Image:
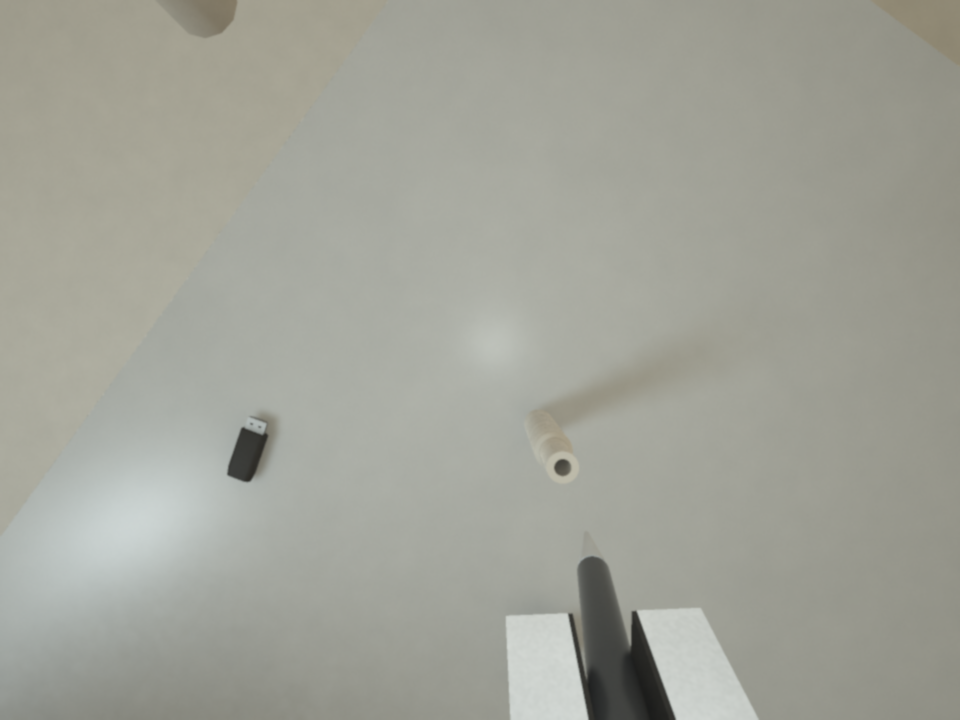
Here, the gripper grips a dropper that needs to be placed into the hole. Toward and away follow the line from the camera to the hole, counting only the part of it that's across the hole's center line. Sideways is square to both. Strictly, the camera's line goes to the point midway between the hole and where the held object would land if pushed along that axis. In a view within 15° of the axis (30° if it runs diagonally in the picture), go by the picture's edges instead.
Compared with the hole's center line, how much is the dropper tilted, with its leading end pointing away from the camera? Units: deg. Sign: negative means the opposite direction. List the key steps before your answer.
Leading end at (586, 533)
50 mm back along its center line: (600, 609)
If it were straight, that would be at (634, 631)
The difference has a component of 32.6 px toward the camera
At about 5.09 px/mm, that's 32.6 / 5.09 = 6.4 mm
Its tail end leans asin(6.4 / 50) = 7° that way, so its leading end points away from the camera
Final answer: 7
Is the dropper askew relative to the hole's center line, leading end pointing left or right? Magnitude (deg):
5° right
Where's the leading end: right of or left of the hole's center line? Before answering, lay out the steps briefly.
Leading end at (586, 533), hole at (562, 467)
Gap along the axis ≈ 73.2 mm
Pushed straight in, it lands at (555, 470)
Its miss has a component of 7.5 px left
Scale that way ≈ 2.25 px/mm
Offset = 7.5 / 2.25 = 3.3 mm
Final answer: left
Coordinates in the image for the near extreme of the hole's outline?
(558, 459)
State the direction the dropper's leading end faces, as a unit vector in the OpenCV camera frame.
[0.18, 0.04, 0.98]
